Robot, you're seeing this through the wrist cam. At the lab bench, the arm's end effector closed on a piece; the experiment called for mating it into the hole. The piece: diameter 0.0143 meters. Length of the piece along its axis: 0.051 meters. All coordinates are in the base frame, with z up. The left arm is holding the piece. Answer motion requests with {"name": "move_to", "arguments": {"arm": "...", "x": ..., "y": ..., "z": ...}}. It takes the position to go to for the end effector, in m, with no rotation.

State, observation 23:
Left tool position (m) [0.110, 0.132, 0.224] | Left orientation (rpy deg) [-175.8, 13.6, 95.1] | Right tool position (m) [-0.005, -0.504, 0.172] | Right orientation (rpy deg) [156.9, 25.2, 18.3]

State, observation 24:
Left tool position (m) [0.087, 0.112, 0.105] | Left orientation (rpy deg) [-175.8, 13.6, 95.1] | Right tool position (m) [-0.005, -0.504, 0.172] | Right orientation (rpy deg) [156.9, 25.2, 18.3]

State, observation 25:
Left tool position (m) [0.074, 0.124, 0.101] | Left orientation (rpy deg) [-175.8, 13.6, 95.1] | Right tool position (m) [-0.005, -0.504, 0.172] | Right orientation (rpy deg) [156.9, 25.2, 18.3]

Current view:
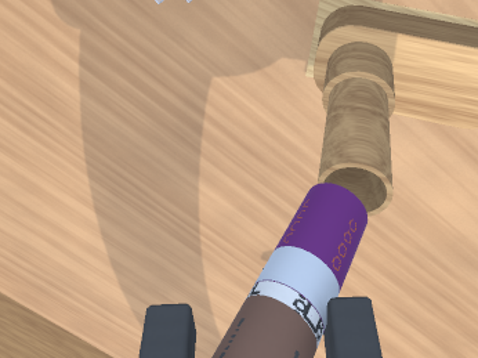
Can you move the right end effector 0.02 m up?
{"name": "move_to", "arguments": {"arm": "right", "x": -0.005, "y": -0.504, "z": 0.192}}
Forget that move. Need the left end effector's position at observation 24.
[0.087, 0.112, 0.105]
